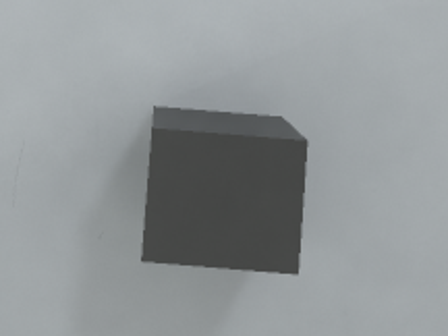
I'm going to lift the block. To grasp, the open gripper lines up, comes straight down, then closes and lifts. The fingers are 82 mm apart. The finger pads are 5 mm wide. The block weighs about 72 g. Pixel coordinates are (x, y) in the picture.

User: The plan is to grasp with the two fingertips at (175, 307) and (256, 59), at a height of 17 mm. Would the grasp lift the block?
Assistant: Yes
